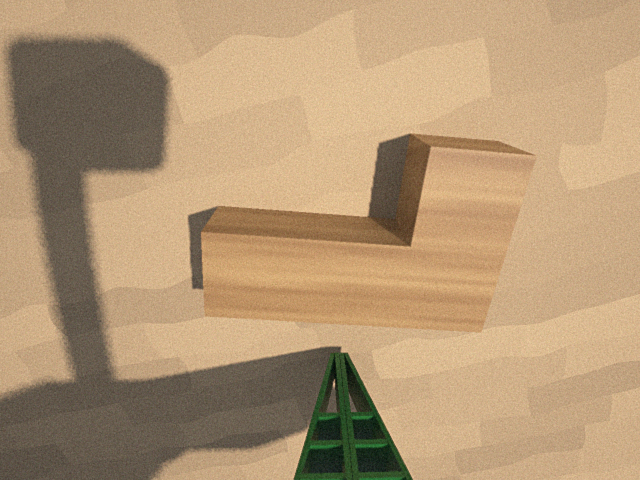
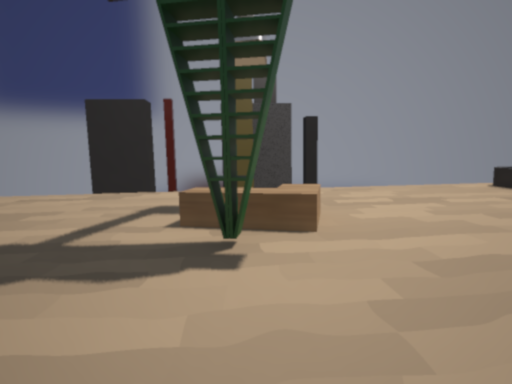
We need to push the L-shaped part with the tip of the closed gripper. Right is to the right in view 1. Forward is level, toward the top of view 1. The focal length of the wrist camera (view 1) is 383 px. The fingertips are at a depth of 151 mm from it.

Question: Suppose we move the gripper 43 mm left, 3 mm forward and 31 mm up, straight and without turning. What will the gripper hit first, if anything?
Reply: Nothing
